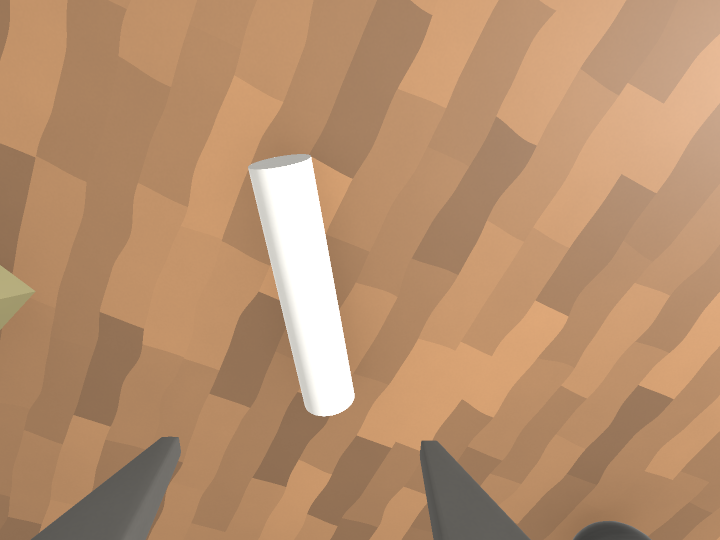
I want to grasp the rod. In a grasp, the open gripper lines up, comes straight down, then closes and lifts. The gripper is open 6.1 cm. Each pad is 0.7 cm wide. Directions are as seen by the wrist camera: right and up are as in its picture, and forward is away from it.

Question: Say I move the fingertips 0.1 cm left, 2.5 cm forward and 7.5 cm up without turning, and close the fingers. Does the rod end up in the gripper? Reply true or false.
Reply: true

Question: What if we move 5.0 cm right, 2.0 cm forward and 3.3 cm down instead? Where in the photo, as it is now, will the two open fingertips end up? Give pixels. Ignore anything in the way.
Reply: [374, 529] and [577, 530]
